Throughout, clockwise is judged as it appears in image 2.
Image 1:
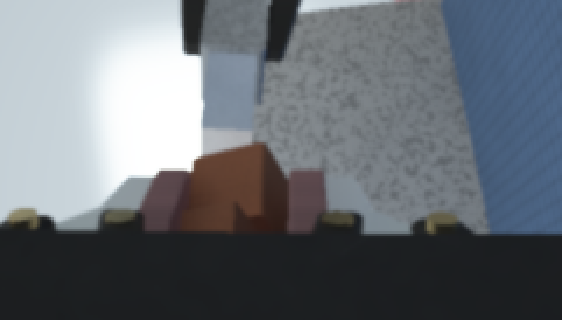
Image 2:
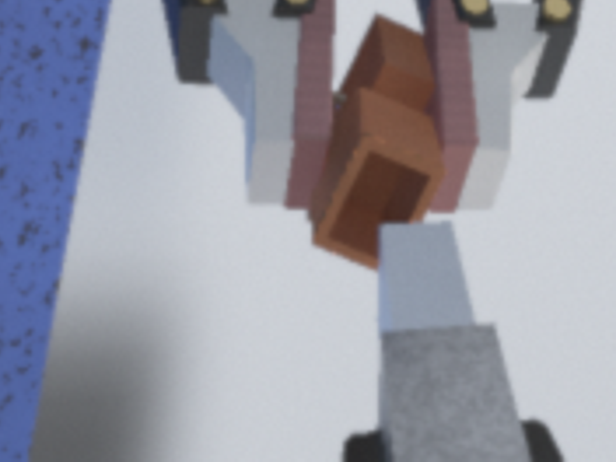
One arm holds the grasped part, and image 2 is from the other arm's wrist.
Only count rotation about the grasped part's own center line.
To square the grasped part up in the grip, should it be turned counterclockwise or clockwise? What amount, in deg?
20.5° counterclockwise
